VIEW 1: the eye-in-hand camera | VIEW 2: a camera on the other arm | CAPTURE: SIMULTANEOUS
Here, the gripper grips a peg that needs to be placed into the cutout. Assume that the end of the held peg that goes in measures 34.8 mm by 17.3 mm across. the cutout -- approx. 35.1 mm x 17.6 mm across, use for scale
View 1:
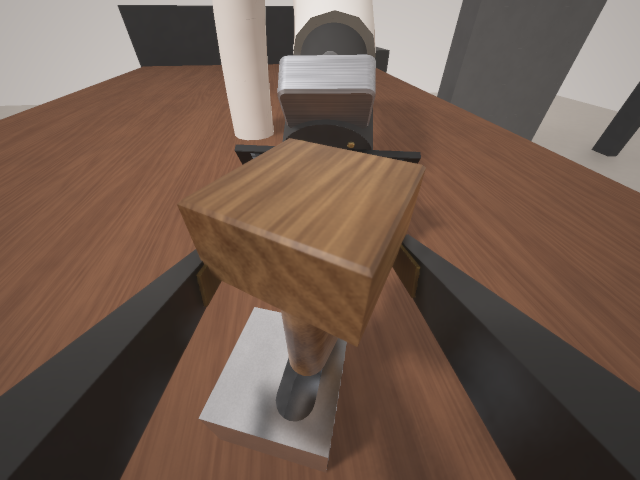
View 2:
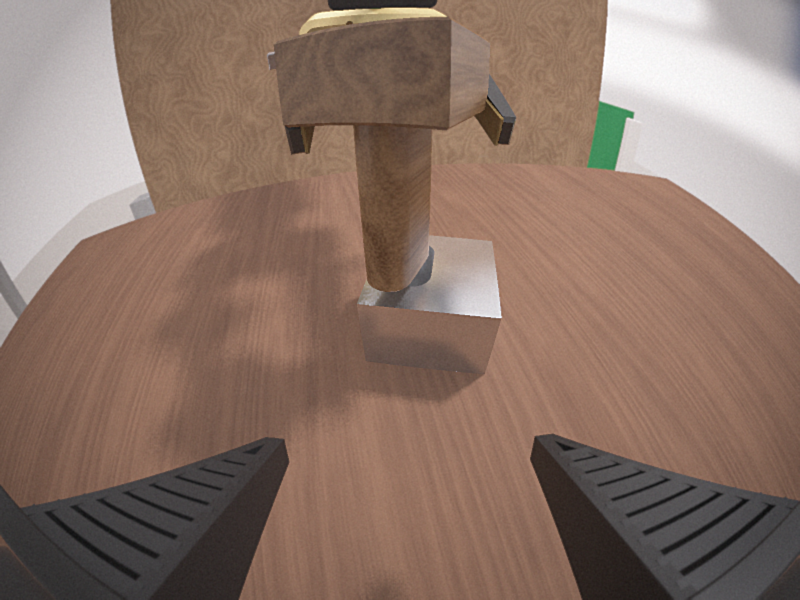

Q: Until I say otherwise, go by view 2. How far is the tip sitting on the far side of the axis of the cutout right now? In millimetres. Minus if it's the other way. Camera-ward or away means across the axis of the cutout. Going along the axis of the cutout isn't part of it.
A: -14.2
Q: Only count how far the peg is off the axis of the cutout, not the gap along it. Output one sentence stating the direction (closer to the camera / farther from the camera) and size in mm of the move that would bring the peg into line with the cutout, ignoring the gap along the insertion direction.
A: Move it 14.2 mm farther from the camera.
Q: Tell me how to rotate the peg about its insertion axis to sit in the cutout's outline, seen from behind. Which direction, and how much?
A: Counterclockwise, 15 degrees
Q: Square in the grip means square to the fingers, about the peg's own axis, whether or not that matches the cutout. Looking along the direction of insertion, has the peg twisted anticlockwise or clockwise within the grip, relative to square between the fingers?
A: clockwise
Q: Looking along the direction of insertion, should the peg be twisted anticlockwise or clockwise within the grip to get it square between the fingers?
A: anticlockwise
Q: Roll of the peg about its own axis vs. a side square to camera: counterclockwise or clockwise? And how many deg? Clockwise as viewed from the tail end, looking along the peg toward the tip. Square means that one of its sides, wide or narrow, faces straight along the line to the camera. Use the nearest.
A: 25° clockwise
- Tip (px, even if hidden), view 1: (316, 341)
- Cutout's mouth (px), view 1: (301, 377)
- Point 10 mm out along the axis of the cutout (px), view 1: (300, 368)
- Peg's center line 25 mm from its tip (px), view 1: (316, 312)
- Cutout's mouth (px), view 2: (413, 262)
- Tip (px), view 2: (399, 266)
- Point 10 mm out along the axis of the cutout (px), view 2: (413, 243)
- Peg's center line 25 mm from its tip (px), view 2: (397, 210)
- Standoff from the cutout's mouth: 7.7 mm
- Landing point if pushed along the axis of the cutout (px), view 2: (399, 281)
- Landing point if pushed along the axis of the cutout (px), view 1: (316, 348)
